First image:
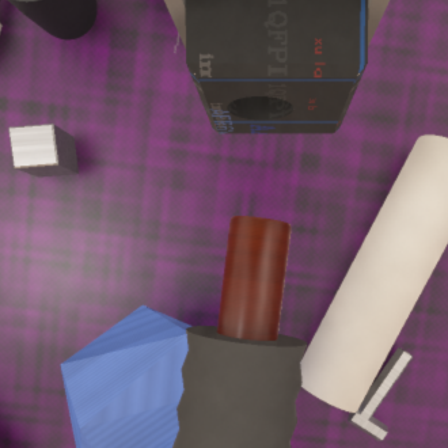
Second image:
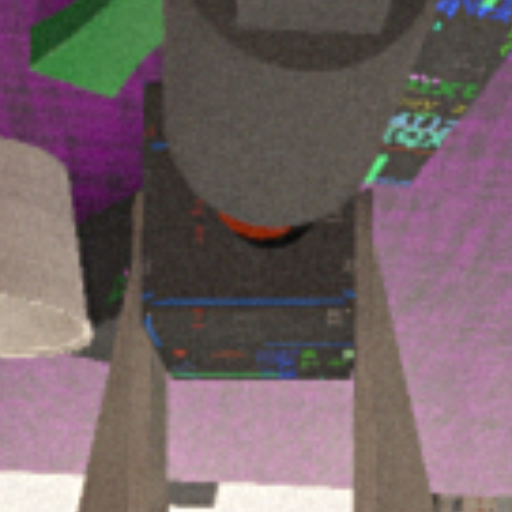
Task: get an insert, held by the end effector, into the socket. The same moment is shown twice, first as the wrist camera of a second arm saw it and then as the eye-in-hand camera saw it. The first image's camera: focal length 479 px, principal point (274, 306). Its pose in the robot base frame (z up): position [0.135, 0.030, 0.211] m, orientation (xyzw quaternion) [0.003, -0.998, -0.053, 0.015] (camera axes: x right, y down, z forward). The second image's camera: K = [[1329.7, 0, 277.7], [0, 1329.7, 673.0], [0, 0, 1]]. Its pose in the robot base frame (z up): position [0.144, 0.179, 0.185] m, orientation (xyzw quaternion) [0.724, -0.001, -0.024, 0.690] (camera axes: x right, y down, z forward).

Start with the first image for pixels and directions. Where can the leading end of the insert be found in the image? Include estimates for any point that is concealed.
(261, 221)
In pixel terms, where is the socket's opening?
(260, 109)
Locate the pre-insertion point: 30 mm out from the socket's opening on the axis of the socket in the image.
(260, 261)
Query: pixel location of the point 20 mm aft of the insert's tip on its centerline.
(248, 327)
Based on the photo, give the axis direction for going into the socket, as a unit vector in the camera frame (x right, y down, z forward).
[0.00, -1.00, -0.05]
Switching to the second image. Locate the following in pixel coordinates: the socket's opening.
(271, 201)
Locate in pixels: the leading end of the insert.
(259, 191)
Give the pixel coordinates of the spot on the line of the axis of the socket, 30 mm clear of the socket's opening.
(258, 108)
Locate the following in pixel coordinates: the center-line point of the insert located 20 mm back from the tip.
(272, 122)
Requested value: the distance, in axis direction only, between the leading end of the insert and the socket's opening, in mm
23
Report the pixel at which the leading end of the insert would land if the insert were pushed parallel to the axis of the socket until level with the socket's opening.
(268, 251)
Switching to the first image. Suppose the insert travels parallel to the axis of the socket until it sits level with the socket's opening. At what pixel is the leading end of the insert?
(261, 95)
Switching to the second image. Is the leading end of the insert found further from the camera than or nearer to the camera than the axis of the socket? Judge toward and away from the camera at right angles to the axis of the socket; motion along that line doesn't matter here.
Nearer
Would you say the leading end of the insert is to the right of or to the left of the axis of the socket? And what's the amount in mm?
1 mm left
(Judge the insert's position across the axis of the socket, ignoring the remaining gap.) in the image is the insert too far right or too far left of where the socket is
too far left
